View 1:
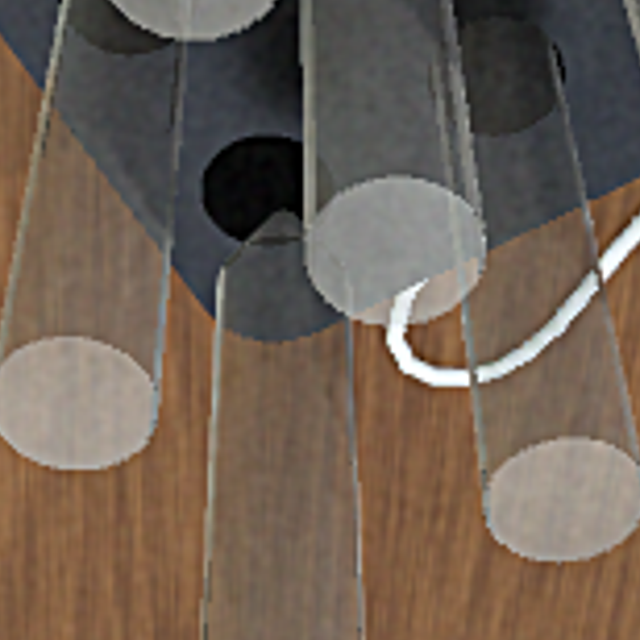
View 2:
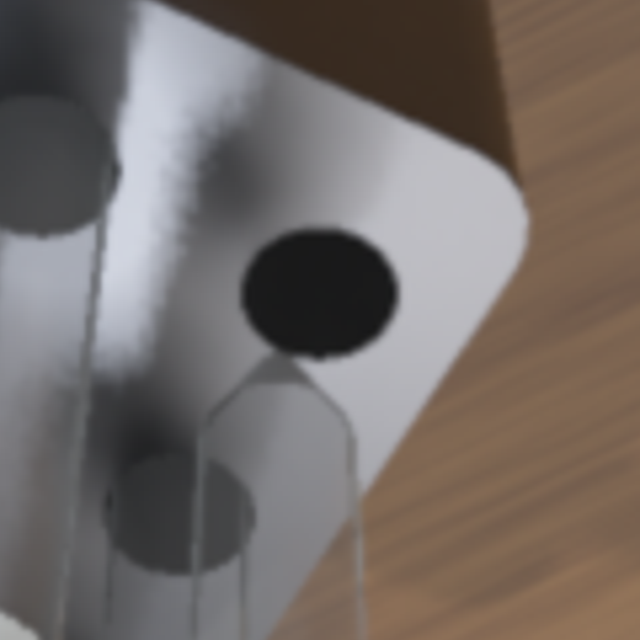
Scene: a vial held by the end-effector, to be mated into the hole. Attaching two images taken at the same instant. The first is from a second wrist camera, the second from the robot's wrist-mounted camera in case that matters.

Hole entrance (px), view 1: x=267, y=191
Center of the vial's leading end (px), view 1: x=283, y=223
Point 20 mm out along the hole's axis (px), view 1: x=265, y=327
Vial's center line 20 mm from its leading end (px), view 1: x=283, y=370
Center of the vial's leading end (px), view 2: x=277, y=368
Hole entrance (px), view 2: x=319, y=294
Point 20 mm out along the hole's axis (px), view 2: x=324, y=456
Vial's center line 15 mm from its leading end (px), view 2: x=277, y=498
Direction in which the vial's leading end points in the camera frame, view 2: [0.00, -0.47, 0.88]
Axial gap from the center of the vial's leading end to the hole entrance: 9 mm
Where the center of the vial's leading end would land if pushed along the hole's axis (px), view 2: x=277, y=297
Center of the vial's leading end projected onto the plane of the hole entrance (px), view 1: x=283, y=164
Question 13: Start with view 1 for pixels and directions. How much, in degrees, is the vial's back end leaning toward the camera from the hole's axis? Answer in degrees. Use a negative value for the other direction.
0
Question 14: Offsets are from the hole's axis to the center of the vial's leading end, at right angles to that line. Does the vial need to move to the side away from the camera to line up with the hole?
Yes
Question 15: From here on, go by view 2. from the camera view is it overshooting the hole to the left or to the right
to the left
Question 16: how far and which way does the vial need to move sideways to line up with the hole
3 mm right
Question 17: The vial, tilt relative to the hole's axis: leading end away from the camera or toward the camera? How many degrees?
0°
